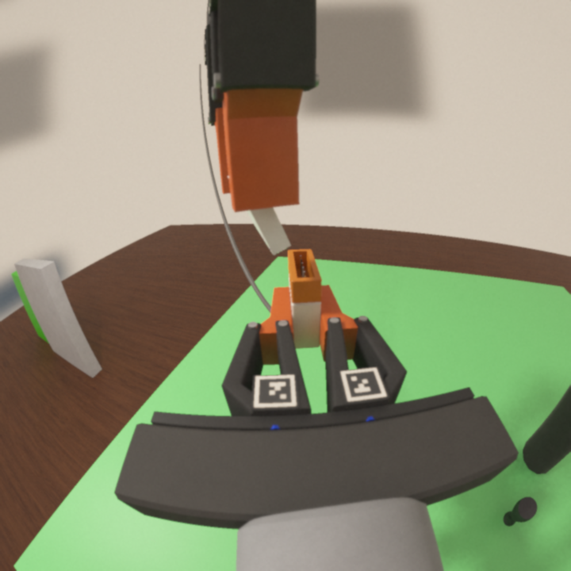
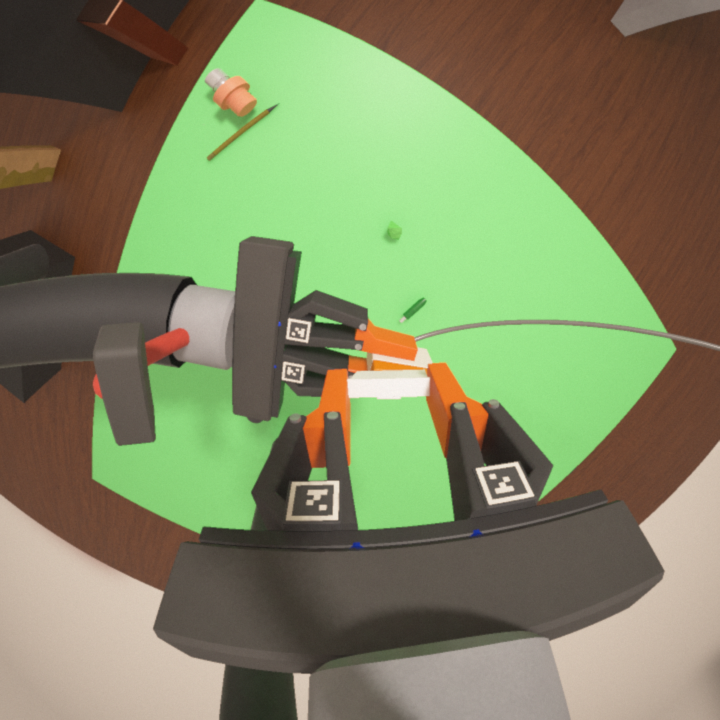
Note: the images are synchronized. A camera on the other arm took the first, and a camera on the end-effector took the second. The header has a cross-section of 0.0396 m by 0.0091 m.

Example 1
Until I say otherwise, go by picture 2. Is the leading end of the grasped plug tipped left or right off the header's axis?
right
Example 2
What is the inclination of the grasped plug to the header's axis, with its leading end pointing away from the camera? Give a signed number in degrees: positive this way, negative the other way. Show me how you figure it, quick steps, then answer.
Leading end at (391, 377)
20 mm back along its center line: (389, 384)
If it were straight, that would be at (395, 397)
The difference has a component of 12.8 px toward the camera
At about 1.55 px/mm, that's 12.8 / 1.55 = 8.3 mm
Its back end leans asin(8.3 / 20) = 25° that way, so its leading end points away from the camera
Answer: +25
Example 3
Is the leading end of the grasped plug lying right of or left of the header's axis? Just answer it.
left
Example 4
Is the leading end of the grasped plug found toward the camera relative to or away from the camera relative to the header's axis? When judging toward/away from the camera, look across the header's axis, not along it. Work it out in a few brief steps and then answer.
Picture 2: leading end at (391, 377), header at (405, 383)
Picture 1: leading end at (270, 233), header at (302, 262)
Let g be the gap along the axis, d the offset away from picture 2's camera, and s the offset to the right in picture 2
s ≈ -7.6 mm
In picture 2 it looks -5.6 mm out along the axis: 0.57 g + 0.82 d + 0.02 s = -5.6
In picture 1 it looks 14.6 mm out along the axis: 0.92 g + 0.2 d + 0.33 s = 14.6
Solving: g = 23.6 mm, d = -23.1 mm
Answer: toward
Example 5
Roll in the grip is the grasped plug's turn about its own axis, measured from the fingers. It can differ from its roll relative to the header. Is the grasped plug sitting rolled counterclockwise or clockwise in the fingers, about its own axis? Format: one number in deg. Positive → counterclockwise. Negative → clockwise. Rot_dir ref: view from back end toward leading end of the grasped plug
-1
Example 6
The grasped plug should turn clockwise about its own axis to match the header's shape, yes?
yes
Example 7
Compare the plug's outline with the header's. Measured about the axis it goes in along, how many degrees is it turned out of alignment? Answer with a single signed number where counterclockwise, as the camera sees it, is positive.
+15 degrees
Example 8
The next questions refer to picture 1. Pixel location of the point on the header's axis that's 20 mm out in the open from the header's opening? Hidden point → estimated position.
(302, 229)
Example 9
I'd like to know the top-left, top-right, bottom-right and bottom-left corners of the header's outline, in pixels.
(292, 251), (307, 250), (314, 277), (297, 278)
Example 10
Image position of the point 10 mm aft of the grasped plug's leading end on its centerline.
(261, 216)
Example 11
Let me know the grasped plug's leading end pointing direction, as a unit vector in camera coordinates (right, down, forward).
[0.37, 0.68, 0.63]
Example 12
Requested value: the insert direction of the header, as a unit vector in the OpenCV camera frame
[0.04, 0.89, 0.46]
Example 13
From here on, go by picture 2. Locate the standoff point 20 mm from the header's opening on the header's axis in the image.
(409, 401)
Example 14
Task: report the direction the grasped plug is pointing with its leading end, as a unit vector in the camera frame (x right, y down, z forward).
[0.13, -0.12, 0.98]
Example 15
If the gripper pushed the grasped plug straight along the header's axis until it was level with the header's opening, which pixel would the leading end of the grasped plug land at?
(387, 358)
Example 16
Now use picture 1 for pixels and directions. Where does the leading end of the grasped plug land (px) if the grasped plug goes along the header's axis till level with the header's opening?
(272, 276)
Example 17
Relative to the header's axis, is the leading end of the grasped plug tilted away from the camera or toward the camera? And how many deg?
away, 15°
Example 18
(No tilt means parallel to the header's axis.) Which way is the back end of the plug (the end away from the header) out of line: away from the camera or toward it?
Toward it
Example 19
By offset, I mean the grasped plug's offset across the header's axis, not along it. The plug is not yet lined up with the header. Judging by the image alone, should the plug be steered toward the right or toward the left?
Toward the right
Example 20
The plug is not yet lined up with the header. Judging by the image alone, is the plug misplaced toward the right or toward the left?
Toward the left
